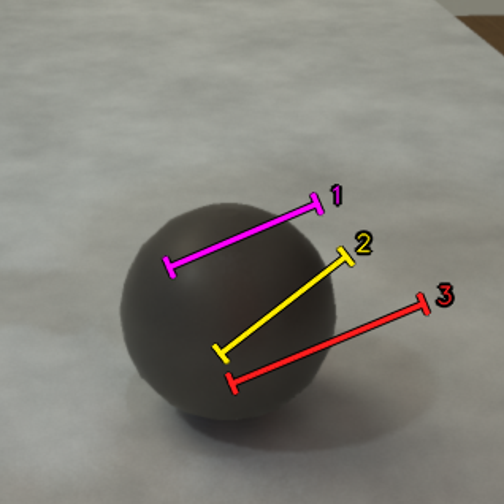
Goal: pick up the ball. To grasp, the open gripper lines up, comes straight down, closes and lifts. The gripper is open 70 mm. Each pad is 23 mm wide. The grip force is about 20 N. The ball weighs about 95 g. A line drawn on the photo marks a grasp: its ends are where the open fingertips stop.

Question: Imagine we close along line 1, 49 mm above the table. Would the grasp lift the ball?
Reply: No
